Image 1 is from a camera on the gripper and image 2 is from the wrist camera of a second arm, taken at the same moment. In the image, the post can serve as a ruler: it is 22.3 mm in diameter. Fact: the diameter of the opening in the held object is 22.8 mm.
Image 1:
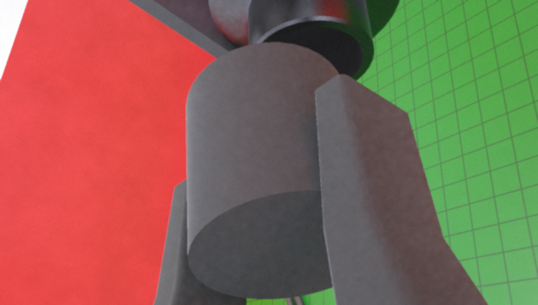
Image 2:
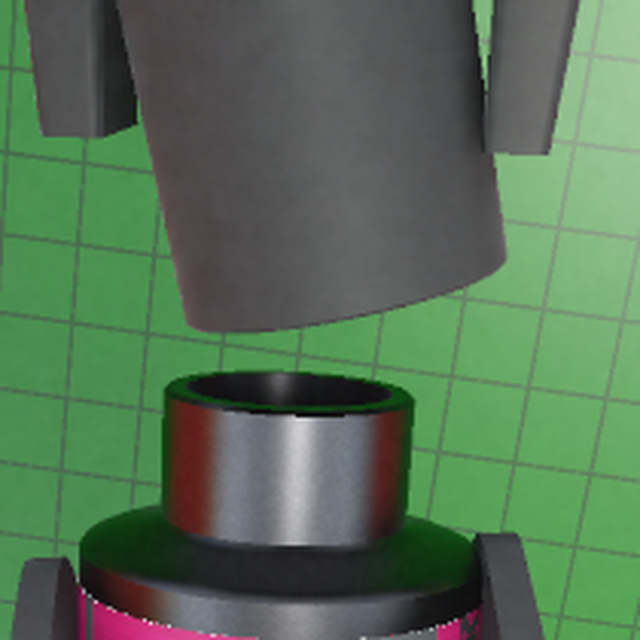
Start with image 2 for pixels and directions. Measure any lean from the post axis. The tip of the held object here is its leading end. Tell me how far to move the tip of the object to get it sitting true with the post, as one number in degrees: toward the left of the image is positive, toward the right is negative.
14°
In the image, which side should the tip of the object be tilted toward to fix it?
Left
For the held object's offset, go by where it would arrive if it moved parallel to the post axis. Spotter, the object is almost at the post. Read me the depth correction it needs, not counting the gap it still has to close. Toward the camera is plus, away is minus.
-7.4 mm
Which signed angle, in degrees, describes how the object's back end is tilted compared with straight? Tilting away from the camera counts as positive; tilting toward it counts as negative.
-4°
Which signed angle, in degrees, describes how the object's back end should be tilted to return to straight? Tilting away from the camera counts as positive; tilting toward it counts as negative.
+4°
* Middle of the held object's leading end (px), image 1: [266, 107]
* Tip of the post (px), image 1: [311, 62]
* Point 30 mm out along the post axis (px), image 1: [329, 222]
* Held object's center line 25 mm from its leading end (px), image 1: [287, 233]
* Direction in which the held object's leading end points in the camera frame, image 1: [-0.13, -0.75, 0.65]
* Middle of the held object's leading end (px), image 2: [345, 290]
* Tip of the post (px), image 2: [289, 389]
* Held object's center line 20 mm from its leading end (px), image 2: [299, 30]
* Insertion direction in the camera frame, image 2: [-0.04, 0.93, 0.35]
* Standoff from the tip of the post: 0.0094 m
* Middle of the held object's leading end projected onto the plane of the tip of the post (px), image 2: [338, 405]
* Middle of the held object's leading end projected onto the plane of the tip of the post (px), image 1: [263, 63]
